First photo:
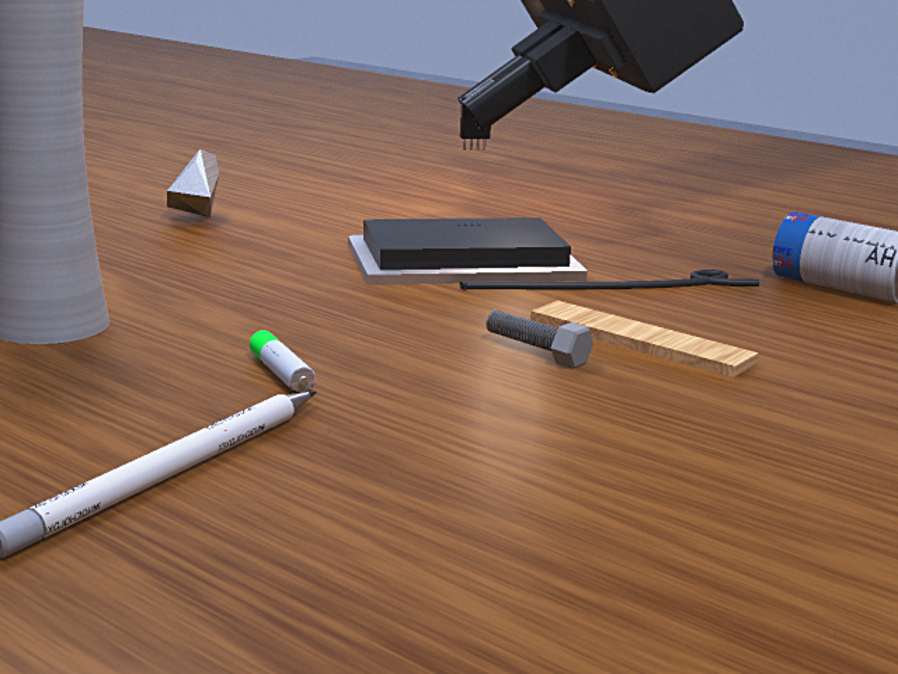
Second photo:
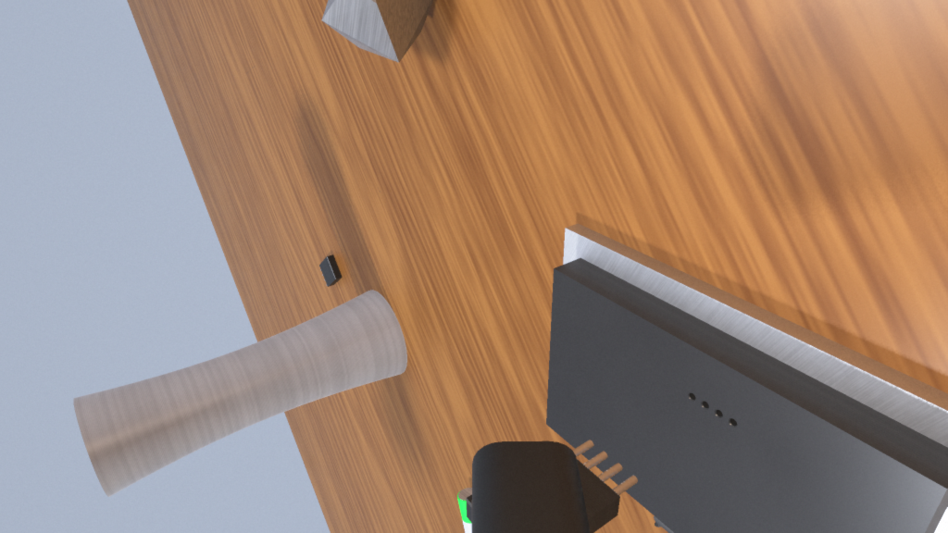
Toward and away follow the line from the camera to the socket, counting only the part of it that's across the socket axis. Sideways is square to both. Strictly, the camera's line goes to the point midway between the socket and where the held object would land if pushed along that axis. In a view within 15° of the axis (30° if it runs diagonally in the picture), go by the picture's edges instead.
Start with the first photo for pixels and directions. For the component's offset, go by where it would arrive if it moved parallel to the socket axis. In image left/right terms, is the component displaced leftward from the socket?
No

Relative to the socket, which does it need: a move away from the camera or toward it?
toward

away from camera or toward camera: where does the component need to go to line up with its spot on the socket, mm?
toward camera, 10.6 mm
